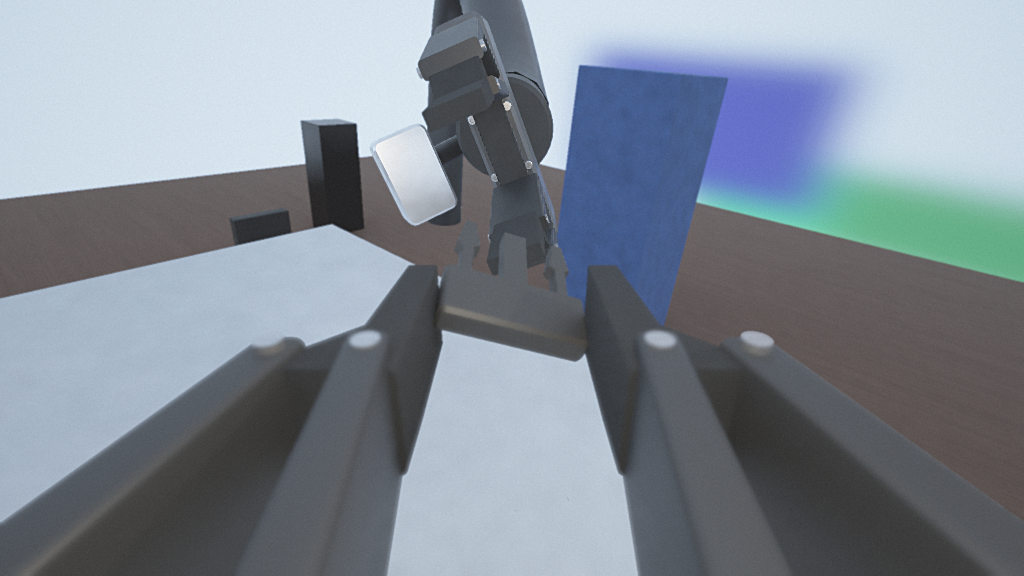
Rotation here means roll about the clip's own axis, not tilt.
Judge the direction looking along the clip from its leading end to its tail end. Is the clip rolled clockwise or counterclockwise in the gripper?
Counterclockwise
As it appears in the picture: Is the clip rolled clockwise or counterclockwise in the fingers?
Clockwise
